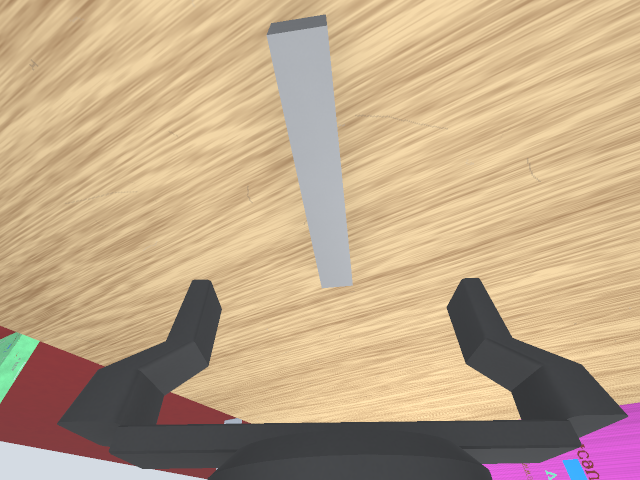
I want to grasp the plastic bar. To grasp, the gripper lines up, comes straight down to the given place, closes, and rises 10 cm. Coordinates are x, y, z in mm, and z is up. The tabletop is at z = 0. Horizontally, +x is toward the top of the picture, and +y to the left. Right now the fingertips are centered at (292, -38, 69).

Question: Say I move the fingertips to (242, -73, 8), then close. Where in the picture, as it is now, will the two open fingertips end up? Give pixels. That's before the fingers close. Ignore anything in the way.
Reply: (314, 257) and (454, 256)

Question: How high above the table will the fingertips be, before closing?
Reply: 8 mm

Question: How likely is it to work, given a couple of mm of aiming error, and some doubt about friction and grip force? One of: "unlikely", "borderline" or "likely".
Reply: borderline
